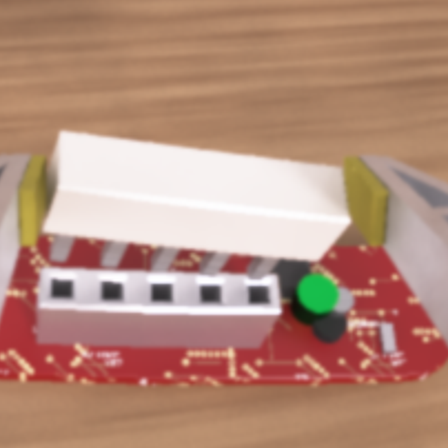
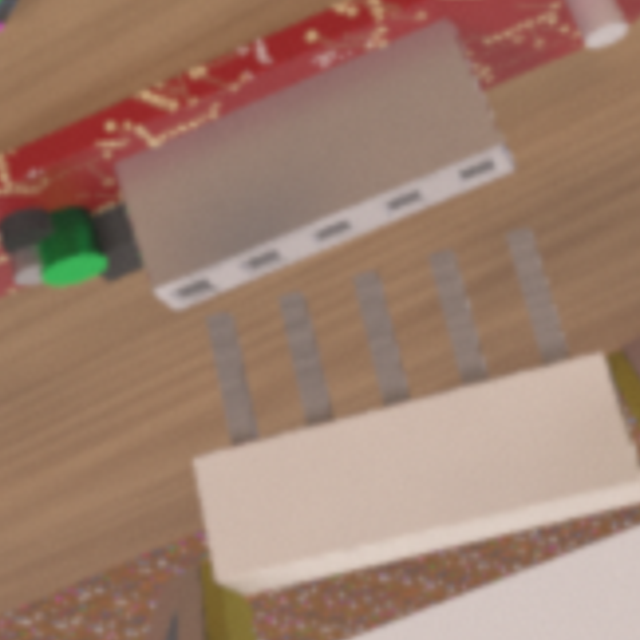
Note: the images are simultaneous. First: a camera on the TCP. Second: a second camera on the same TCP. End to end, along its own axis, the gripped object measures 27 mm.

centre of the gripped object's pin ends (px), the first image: x=158, y=265
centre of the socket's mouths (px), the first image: x=162, y=290
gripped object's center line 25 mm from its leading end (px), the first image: x=204, y=185
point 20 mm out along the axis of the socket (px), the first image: x=182, y=231
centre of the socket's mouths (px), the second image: x=333, y=233
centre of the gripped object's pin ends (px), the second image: x=366, y=276
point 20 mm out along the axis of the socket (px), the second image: x=400, y=413
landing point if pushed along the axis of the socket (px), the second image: x=350, y=233
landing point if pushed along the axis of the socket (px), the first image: x=153, y=278
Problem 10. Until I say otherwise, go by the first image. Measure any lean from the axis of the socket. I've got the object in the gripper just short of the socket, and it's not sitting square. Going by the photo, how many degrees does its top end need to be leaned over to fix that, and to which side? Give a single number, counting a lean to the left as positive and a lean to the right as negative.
6.1°
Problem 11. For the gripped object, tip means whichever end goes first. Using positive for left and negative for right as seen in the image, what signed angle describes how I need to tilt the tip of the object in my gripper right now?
-6.1°
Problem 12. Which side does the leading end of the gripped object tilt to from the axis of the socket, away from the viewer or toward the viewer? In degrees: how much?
toward, 2.1°
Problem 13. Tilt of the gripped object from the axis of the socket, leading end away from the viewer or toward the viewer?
toward
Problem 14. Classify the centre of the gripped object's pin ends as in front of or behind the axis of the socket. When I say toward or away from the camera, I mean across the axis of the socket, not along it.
behind
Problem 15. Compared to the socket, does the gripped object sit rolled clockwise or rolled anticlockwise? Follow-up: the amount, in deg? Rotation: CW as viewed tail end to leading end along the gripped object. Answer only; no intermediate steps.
clockwise, 1.4°
